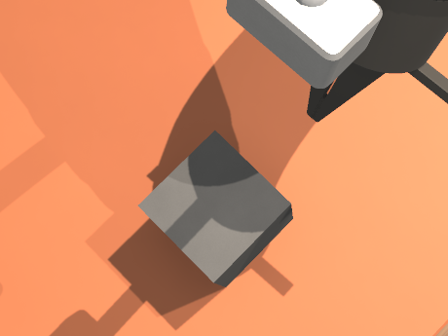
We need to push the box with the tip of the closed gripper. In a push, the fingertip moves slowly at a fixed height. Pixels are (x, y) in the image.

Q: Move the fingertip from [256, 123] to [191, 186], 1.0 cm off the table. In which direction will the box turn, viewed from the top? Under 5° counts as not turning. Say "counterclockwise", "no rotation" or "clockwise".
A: counterclockwise
